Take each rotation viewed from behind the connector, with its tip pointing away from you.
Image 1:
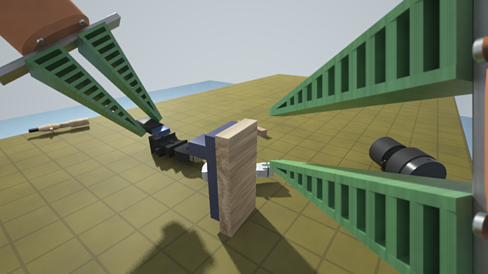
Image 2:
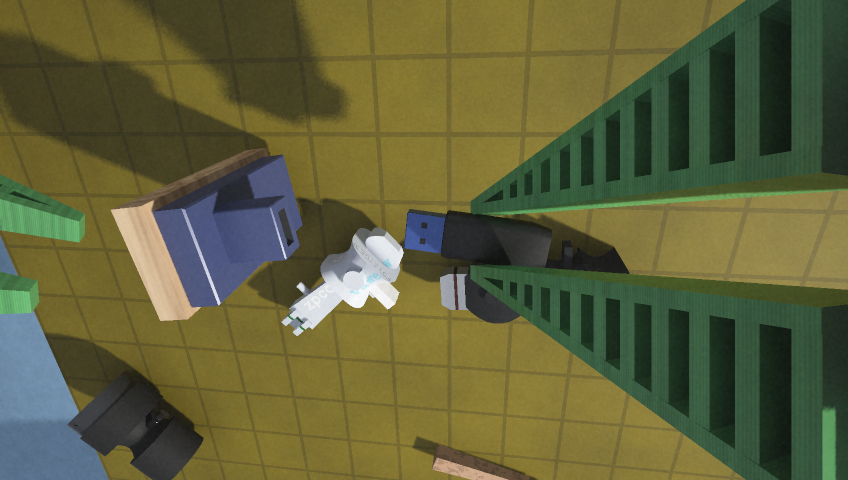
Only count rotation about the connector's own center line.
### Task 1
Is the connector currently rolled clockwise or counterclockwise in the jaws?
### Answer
Counterclockwise
